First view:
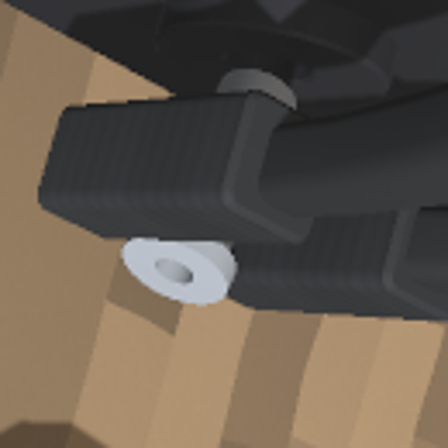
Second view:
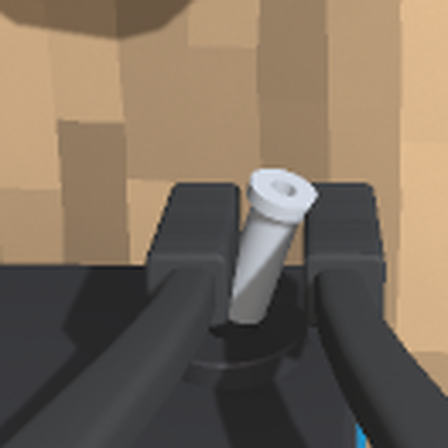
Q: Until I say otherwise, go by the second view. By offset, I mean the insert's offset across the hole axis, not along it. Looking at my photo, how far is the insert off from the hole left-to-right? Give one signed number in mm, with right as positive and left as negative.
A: +1.1 mm

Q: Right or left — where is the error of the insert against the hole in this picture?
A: Right

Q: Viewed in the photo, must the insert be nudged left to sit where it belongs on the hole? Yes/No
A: Yes

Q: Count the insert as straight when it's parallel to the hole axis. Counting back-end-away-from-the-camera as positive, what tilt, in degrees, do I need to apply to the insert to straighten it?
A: 10 degrees

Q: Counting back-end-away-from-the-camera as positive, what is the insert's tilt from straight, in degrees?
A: -10 degrees

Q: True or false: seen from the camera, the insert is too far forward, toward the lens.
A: True

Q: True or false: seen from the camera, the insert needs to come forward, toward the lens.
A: False

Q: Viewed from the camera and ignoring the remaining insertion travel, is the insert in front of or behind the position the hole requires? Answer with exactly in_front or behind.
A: in_front

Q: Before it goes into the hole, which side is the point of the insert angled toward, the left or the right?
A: It's angled toward the left.
